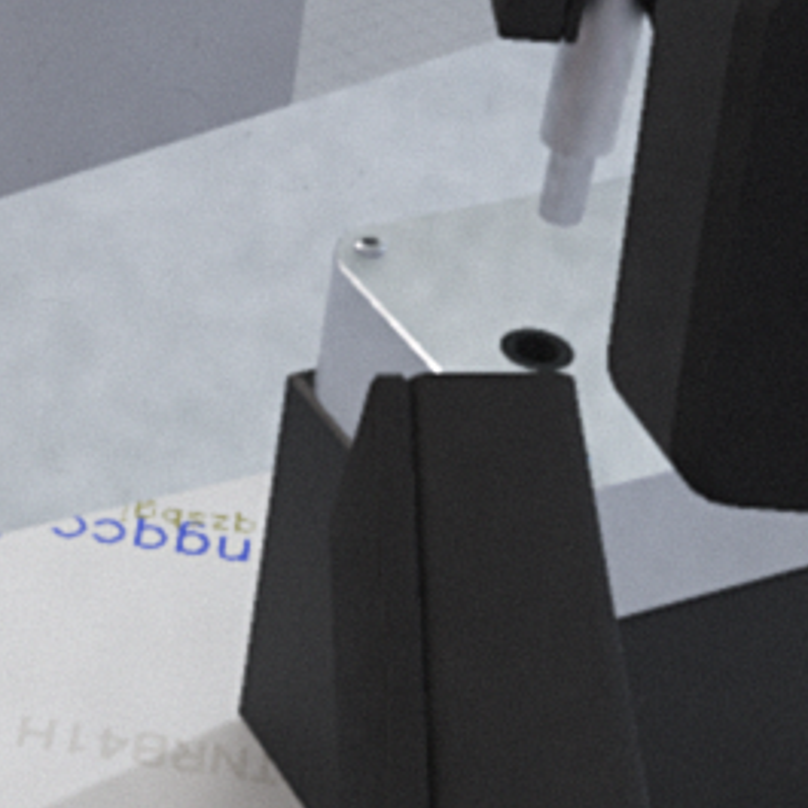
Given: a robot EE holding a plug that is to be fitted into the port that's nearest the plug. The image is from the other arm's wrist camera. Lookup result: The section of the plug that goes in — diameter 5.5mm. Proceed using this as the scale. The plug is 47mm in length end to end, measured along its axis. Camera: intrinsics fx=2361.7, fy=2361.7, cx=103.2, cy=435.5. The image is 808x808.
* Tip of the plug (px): [559, 219]
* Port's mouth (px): [536, 349]
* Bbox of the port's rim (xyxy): [513, 336, 560, 363]
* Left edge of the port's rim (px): [513, 345]
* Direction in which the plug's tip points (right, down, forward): [-0.07, 0.79, 0.60]
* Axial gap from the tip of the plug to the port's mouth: 18 mm
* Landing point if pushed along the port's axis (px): [531, 345]
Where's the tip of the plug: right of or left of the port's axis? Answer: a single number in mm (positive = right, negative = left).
-1
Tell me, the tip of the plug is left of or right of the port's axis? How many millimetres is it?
1 mm left
